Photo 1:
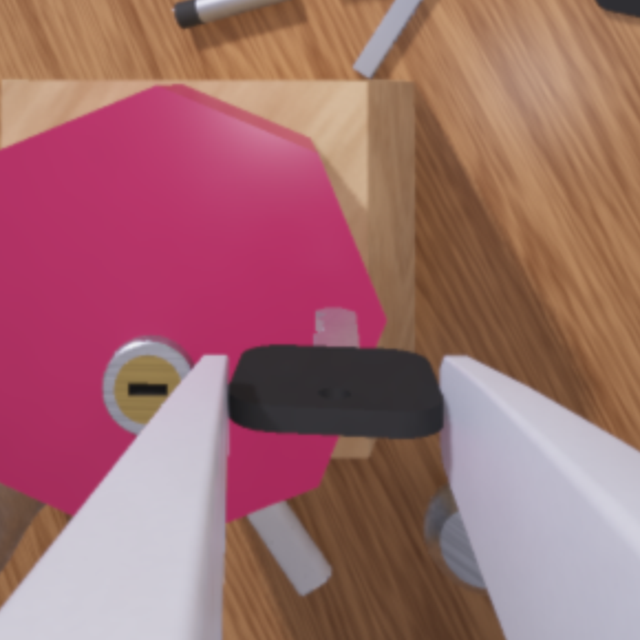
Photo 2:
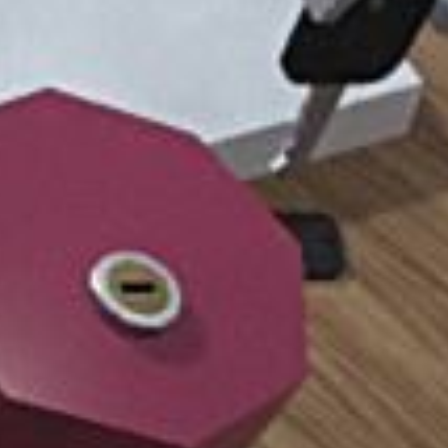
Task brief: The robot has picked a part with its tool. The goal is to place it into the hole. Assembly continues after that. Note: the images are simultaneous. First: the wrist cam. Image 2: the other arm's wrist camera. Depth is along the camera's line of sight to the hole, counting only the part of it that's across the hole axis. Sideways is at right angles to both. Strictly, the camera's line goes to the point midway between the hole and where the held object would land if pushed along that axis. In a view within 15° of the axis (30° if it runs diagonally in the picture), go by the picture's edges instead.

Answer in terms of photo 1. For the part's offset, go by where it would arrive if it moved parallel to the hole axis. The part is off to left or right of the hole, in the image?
Right
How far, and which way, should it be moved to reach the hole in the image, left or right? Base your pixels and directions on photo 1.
31.5 mm left
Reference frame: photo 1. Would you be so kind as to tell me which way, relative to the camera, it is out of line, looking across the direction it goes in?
Toward the camera
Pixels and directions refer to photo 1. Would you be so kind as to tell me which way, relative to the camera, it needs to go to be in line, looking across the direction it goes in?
Away from the camera
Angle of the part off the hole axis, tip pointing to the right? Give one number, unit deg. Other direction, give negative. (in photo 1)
+4
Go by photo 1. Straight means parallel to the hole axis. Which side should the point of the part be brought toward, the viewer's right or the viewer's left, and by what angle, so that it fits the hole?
The viewer's left, 4°
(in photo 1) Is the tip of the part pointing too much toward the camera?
No
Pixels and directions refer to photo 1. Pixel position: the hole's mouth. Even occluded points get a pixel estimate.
(148, 389)
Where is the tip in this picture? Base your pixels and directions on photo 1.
(334, 313)
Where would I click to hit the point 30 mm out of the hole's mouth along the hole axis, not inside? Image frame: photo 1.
(116, 462)
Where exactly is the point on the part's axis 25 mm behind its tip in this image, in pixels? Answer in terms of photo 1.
(334, 353)
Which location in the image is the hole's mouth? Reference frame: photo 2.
(138, 287)
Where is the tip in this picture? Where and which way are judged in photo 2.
(279, 177)
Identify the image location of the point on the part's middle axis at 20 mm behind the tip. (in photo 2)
(317, 106)
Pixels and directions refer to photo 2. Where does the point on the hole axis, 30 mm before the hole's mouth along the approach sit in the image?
(200, 185)
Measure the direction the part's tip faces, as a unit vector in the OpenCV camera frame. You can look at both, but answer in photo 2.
[-0.24, 0.69, 0.68]
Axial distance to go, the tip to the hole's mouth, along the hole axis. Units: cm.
1.15 cm
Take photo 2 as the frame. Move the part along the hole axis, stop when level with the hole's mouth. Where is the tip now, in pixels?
(255, 213)
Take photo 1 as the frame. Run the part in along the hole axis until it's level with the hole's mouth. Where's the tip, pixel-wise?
(330, 296)
